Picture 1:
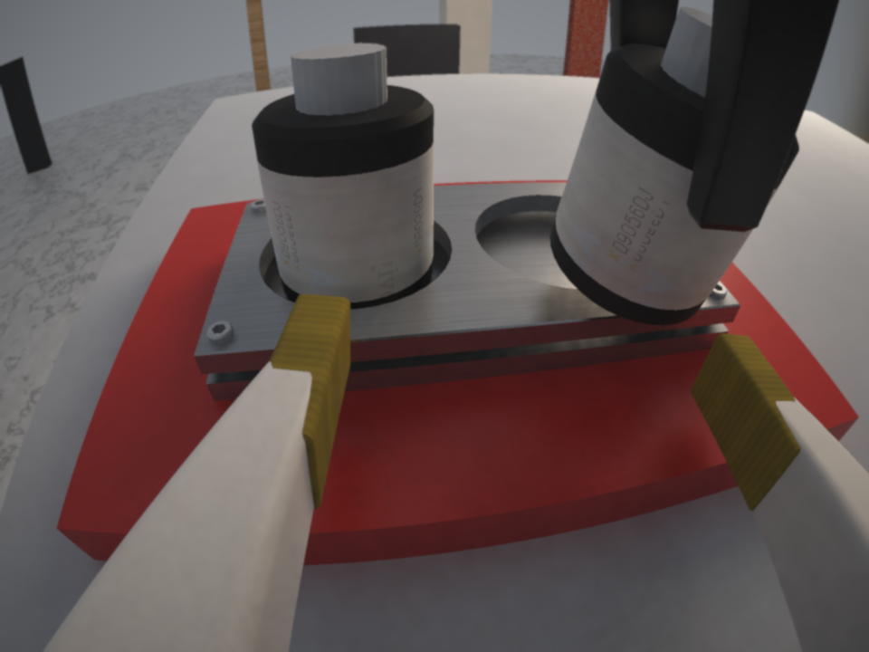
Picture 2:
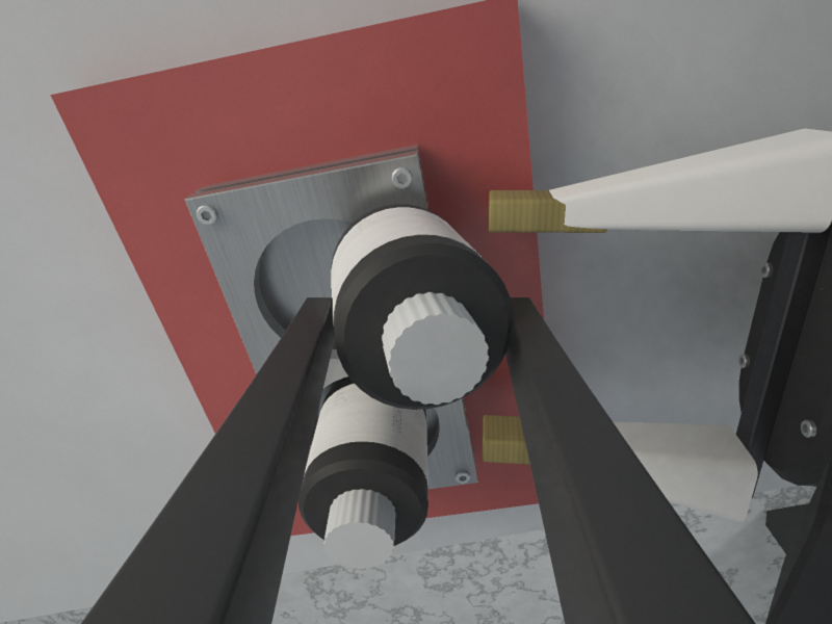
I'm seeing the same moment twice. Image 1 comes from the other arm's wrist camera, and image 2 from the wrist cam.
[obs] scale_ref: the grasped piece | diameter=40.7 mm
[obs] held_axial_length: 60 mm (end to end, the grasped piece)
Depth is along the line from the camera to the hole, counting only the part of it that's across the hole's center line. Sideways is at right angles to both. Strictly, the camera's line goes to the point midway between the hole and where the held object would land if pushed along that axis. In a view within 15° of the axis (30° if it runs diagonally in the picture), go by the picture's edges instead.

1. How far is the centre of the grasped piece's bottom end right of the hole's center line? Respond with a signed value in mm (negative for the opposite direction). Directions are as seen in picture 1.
17.7

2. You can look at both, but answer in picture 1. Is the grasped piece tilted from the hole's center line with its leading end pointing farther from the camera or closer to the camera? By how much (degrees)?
Farther, 7°

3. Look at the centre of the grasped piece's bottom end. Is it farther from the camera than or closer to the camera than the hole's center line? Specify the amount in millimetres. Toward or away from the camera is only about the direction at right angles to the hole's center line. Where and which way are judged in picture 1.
Closer, 16.9 mm

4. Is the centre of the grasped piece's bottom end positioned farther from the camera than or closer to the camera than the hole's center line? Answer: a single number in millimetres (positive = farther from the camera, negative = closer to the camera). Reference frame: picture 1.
-16.9
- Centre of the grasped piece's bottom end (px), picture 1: (627, 263)
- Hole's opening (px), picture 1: (564, 234)
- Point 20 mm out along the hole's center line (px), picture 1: (576, 169)
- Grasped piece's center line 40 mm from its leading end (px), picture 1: (695, 119)
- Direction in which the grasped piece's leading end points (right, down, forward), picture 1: [-0.10, 0.62, 0.78]
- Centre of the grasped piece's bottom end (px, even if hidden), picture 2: (398, 269)
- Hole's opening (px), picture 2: (332, 293)
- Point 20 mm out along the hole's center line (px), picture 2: (322, 324)
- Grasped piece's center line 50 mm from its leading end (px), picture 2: (430, 339)
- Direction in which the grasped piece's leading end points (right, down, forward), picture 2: [-0.17, -0.38, 0.91]
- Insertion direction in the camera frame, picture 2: [0.00, -0.48, 0.88]
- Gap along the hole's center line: 5.8 mm
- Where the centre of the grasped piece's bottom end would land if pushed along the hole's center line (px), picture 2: (399, 262)
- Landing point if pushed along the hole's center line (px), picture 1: (622, 283)

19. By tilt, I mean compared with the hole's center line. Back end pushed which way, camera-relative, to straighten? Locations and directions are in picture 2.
Away from the camera.

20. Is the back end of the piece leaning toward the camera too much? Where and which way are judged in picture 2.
Yes

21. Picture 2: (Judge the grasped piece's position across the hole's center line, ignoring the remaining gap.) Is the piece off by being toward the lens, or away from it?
Toward the lens, 15.9 mm.

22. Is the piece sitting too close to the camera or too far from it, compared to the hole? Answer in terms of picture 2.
Too close
